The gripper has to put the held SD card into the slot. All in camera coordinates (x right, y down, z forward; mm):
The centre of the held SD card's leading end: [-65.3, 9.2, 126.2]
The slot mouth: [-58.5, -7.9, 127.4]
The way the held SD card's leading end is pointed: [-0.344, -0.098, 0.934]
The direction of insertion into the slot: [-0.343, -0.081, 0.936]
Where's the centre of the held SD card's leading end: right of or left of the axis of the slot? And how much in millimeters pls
left, 7.3 mm
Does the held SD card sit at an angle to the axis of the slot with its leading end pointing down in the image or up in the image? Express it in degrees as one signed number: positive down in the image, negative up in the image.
-1
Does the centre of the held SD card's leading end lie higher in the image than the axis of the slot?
no
